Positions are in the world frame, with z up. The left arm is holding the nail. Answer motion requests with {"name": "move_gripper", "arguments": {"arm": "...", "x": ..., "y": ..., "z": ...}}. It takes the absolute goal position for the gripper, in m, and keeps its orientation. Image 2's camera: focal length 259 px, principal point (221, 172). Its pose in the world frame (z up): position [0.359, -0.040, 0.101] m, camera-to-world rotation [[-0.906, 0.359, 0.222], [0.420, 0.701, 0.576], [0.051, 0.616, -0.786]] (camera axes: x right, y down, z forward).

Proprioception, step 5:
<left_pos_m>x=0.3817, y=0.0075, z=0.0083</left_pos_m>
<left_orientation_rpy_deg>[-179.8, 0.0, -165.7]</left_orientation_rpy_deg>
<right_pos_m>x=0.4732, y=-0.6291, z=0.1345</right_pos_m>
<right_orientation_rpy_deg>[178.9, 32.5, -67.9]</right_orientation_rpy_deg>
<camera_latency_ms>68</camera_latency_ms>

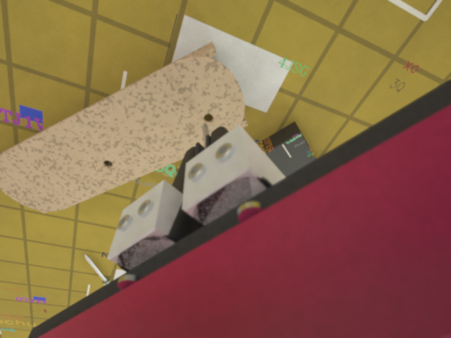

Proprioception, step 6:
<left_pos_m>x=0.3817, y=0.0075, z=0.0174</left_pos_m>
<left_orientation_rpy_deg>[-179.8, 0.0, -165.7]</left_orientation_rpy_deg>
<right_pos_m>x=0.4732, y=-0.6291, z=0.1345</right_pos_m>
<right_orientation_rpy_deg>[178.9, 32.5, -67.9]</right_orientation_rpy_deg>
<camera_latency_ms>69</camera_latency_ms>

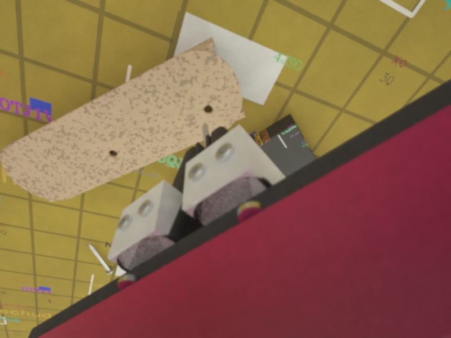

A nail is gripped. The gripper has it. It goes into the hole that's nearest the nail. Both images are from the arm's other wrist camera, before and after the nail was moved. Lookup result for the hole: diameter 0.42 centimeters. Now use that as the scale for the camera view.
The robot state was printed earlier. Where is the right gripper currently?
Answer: x=0.4732, y=-0.6291, z=0.1345

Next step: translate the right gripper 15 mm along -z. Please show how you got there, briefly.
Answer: Now at x=0.4732, y=-0.6291, z=0.1345
Move by x=0.0000, y=0.0000, z=-0.0150
x: 0.4732 + 0.0000 = 0.4732
y: -0.6291 + 0.0000 = -0.6291
z: 0.1345 - 0.0150 = 0.1195
=> {"name": "move_gripper", "arguments": {"arm": "right", "x": 0.4732, "y": -0.6291, "z": 0.1195}}
